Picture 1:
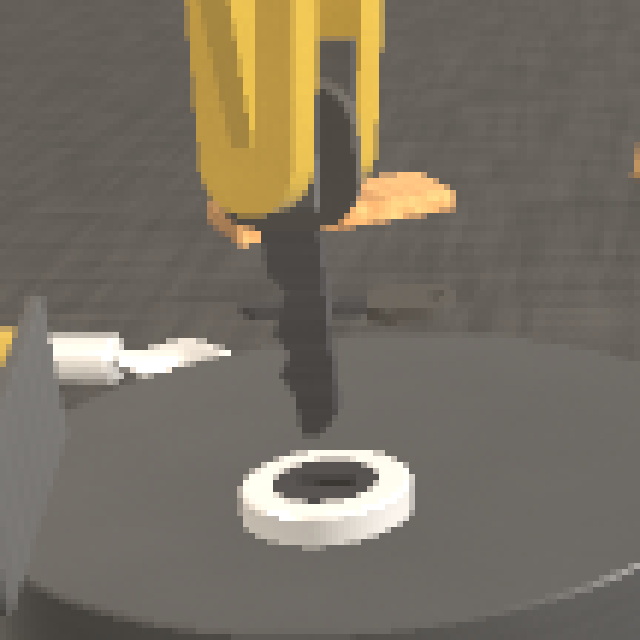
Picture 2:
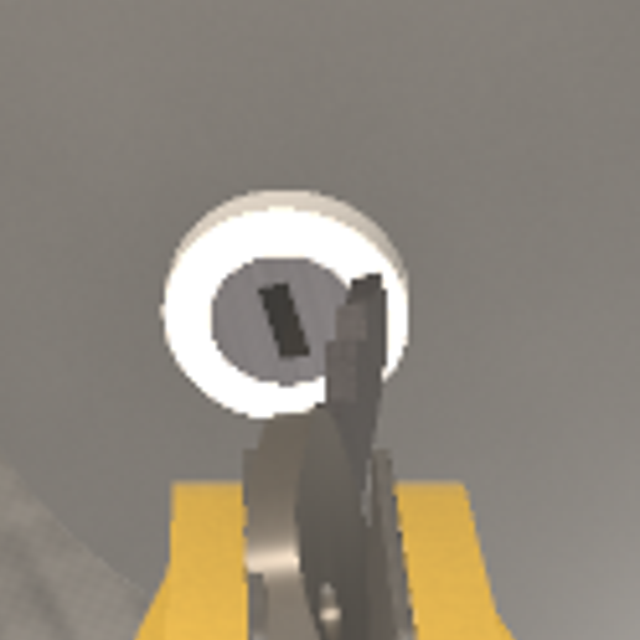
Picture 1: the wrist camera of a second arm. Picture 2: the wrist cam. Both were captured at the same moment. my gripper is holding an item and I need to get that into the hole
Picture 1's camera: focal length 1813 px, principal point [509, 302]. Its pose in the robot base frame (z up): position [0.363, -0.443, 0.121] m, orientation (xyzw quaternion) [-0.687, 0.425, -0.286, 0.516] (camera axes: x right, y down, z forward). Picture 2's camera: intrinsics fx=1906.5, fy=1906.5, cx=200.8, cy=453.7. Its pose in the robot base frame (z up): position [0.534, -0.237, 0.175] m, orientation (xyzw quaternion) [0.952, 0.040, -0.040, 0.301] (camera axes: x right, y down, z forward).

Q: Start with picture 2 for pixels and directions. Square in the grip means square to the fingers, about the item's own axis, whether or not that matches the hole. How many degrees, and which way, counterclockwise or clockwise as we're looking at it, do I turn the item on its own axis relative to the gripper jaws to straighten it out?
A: 17 degrees clockwise
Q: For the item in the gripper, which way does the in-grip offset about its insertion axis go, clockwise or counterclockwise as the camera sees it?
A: counterclockwise
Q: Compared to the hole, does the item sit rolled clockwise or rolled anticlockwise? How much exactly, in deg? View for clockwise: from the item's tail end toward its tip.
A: 1 deg clockwise
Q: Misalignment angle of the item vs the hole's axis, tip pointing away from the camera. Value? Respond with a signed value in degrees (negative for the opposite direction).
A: -1
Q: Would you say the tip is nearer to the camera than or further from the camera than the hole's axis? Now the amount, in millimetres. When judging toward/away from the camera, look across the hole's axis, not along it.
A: 6 mm nearer
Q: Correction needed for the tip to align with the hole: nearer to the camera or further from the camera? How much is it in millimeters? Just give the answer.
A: 6 mm further
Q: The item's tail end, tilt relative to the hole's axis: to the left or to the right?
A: left
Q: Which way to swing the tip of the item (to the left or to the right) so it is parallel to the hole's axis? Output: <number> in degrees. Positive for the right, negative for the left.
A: -4
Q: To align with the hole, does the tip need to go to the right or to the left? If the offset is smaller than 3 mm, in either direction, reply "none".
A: left
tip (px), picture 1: [313, 431]
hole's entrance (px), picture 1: [325, 480]
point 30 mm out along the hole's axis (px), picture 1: [305, 246]
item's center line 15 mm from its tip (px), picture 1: [301, 322]
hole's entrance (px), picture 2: [284, 321]
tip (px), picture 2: [370, 285]
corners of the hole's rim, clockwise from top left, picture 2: [257, 288], [287, 281], [311, 354], [281, 360]
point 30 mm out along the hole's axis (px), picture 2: [257, 532]
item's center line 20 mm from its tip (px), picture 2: [343, 422]
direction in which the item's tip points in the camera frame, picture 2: [0.17, -0.58, 0.80]
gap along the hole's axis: 3 mm
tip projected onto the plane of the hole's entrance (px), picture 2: [371, 267]
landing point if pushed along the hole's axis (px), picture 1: [315, 453]
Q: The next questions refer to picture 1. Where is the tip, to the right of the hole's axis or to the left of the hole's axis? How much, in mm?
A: 1 mm left
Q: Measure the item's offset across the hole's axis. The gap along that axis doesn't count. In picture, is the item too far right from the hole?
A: No
